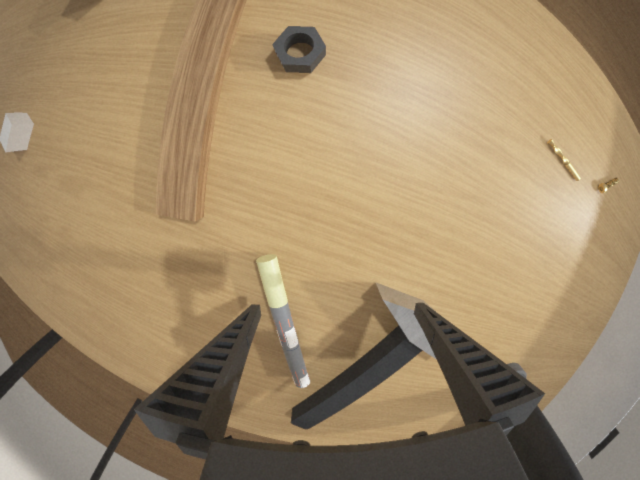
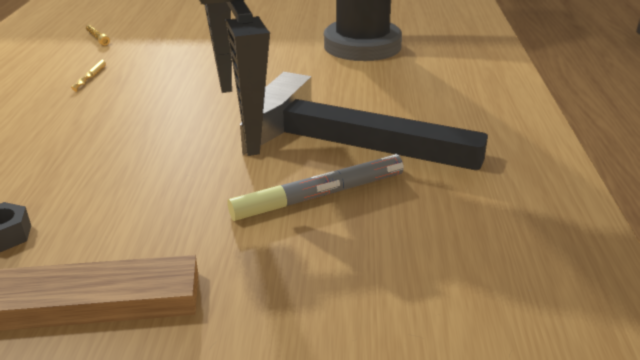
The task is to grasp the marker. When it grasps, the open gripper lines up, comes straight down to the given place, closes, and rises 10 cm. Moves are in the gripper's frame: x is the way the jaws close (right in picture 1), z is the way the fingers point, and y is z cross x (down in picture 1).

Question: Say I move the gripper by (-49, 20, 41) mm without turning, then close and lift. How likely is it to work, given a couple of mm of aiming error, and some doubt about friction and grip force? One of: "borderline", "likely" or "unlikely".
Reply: borderline

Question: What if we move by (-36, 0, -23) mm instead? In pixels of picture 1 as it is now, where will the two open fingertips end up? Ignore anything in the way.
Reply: (197, 326) and (367, 332)

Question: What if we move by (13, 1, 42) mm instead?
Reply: (287, 283) and (412, 281)

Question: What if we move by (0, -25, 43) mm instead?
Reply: (269, 250) and (400, 250)

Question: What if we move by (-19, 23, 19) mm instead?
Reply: (245, 320) and (378, 322)
